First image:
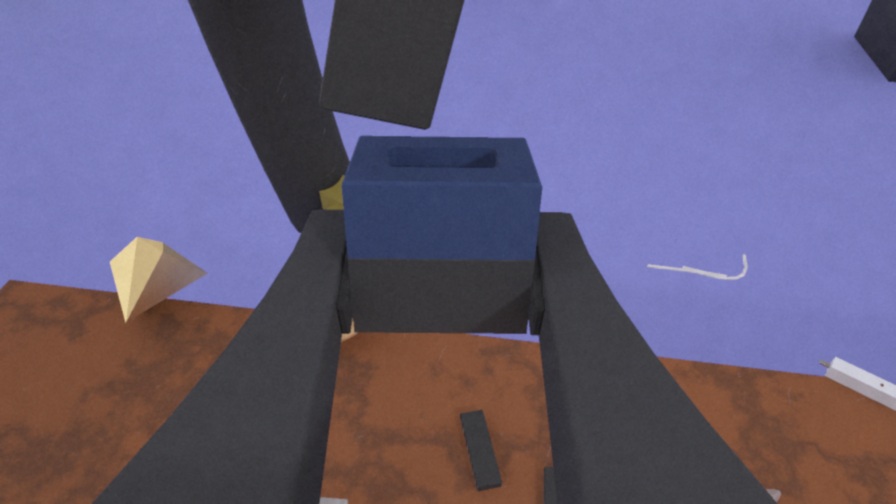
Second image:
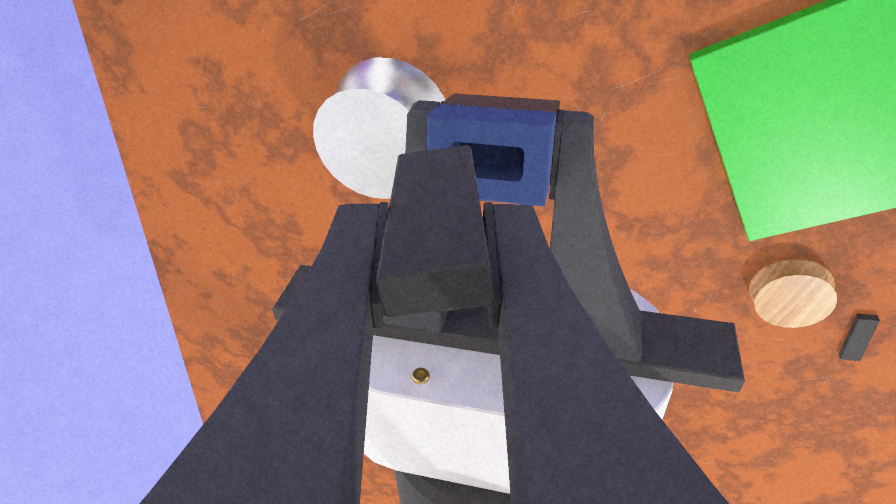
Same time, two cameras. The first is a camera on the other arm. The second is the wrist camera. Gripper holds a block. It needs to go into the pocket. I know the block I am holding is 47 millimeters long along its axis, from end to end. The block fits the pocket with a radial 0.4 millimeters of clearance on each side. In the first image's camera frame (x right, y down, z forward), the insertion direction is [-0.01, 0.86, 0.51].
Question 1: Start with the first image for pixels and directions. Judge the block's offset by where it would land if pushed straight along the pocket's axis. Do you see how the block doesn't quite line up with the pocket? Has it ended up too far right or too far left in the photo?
It's ended up too far left.

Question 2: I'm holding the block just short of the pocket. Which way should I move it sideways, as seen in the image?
Right.

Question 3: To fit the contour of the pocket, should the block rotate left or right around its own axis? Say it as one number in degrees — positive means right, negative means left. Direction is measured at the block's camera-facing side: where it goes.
-8

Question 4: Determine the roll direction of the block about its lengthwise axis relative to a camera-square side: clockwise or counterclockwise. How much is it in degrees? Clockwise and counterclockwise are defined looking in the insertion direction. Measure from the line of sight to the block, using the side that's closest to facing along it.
Counterclockwise, 7°

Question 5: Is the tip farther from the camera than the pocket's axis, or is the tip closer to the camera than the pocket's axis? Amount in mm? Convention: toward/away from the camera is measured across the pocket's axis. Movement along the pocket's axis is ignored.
Farther, 1 mm

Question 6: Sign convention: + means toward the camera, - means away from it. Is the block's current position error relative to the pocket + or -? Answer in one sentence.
The error is -.

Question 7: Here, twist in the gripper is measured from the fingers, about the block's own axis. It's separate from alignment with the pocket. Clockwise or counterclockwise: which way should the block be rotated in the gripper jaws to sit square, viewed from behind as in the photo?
Clockwise

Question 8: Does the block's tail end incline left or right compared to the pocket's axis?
Right

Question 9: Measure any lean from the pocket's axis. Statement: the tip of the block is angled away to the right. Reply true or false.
false

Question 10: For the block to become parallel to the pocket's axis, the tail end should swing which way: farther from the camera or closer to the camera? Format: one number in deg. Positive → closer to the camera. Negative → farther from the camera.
-3

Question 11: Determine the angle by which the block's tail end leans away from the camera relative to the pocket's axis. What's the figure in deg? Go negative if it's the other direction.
-3

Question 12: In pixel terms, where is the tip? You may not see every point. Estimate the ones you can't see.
(374, 111)

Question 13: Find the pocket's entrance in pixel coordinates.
(442, 157)

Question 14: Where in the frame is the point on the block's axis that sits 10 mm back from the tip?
(391, 35)

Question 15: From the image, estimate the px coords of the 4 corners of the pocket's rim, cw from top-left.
(389, 146), (495, 148), (500, 168), (384, 166)

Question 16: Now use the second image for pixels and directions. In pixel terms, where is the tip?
(436, 164)

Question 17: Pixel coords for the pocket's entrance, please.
(486, 161)

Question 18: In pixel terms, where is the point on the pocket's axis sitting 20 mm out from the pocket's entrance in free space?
(466, 195)

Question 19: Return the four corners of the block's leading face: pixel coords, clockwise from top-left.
(399, 155), (468, 146), (472, 173), (404, 182)

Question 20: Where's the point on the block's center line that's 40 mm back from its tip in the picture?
(435, 265)

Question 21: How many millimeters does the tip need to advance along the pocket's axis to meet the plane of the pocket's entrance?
6 mm

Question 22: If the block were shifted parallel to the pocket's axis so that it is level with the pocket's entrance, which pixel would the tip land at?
(443, 155)

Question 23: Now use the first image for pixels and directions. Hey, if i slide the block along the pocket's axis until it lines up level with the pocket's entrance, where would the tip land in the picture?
(377, 155)
